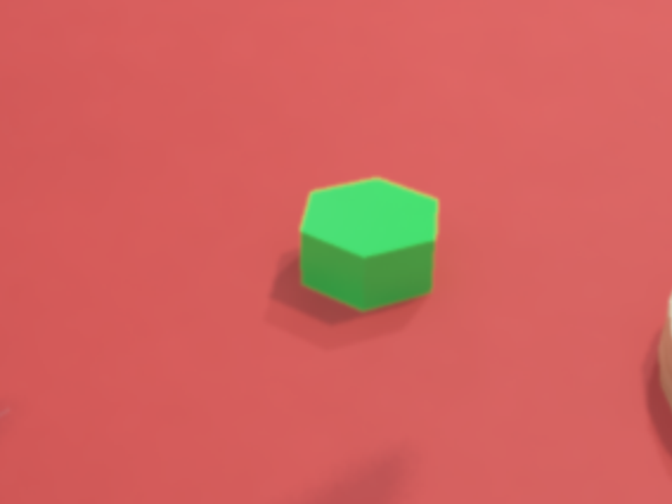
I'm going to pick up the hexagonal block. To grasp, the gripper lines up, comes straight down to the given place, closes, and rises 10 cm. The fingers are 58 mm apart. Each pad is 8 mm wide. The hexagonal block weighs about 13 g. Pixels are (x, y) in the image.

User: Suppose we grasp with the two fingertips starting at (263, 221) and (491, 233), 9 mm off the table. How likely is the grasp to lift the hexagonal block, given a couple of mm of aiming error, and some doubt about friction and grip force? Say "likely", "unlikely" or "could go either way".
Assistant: likely
